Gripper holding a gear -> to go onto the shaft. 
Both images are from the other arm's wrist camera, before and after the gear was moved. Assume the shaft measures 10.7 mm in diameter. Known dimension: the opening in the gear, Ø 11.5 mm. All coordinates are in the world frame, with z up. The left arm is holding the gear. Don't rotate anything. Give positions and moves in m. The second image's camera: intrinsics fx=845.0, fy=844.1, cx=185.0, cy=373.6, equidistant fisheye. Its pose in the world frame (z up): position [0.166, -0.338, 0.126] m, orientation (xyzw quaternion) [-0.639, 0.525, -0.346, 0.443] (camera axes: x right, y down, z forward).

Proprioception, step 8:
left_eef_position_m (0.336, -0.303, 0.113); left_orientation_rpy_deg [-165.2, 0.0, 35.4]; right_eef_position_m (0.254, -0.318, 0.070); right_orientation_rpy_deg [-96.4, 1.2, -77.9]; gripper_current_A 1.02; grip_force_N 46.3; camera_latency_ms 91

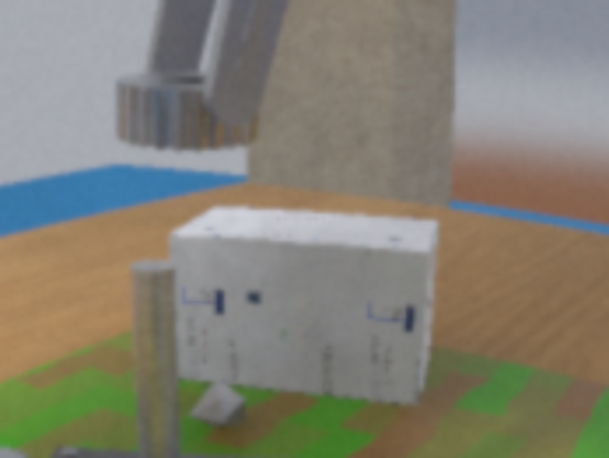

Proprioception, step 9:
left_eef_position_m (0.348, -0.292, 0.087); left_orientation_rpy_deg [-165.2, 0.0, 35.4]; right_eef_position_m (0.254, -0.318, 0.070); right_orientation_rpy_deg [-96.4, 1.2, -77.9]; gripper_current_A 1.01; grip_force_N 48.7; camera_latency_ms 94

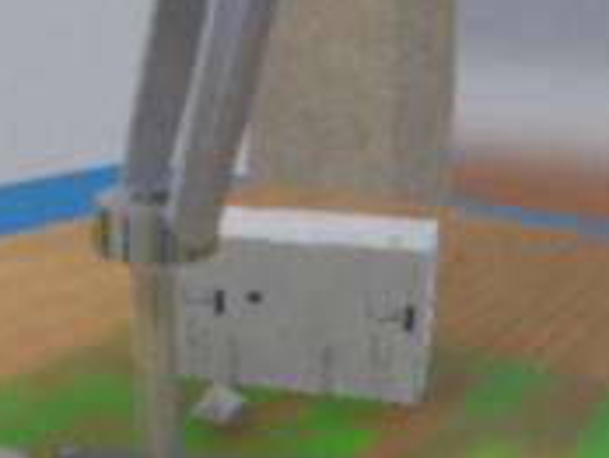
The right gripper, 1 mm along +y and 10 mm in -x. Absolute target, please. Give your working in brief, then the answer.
Now at (0.254, -0.318, 0.070)
Move by (-0.010, 0.001, 0.000)
x: 0.254 - 0.010 = 0.244
y: -0.318 + 0.001 = -0.317
z: 0.070 + 0.000 = 0.070
So: (0.244, -0.317, 0.070)
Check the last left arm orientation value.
[-165.2, 0.0, 35.4]
